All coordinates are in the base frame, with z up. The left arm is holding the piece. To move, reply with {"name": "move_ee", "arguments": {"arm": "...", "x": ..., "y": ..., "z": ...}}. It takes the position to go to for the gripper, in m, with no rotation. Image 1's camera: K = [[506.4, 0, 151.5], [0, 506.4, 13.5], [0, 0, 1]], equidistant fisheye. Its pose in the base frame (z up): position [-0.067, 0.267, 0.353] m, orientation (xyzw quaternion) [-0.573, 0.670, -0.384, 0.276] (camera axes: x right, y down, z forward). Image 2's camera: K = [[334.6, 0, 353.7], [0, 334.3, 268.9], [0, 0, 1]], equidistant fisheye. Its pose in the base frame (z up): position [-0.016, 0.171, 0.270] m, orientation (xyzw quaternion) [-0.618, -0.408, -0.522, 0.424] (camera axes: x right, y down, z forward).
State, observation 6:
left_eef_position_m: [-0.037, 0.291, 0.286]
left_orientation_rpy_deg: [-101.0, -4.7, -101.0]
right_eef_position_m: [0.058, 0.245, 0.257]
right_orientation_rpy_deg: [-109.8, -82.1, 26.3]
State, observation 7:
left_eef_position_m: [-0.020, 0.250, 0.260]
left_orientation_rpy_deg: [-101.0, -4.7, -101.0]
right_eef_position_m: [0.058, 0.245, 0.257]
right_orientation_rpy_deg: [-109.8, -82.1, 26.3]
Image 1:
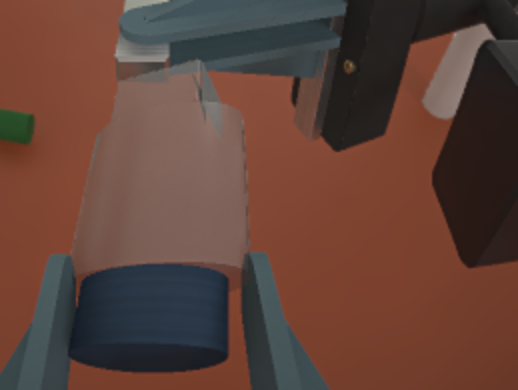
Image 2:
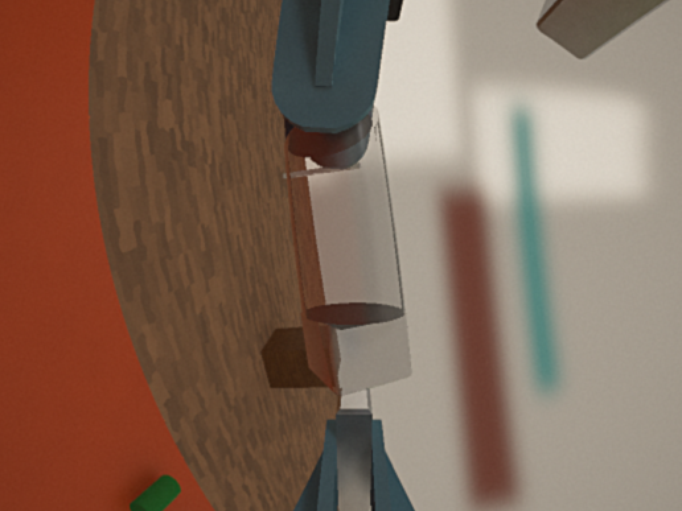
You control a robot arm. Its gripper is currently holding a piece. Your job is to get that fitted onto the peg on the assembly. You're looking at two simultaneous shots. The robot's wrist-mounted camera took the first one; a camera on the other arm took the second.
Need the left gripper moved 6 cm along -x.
{"name": "move_ee", "arguments": {"arm": "left", "x": -0.080, "y": 0.250, "z": 0.260}}
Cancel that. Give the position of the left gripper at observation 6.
[-0.037, 0.291, 0.286]
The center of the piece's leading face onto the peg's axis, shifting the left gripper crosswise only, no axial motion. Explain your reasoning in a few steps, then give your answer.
Now at [-0.020, 0.250, 0.260]
Move by [0.002, 0.008, -0.001]
x: -0.020 + 0.002 = -0.018
y: 0.250 + 0.008 = 0.258
z: 0.260 - 0.001 = 0.259
Final answer: {"name": "move_ee", "arguments": {"arm": "left", "x": -0.018, "y": 0.258, "z": 0.259}}
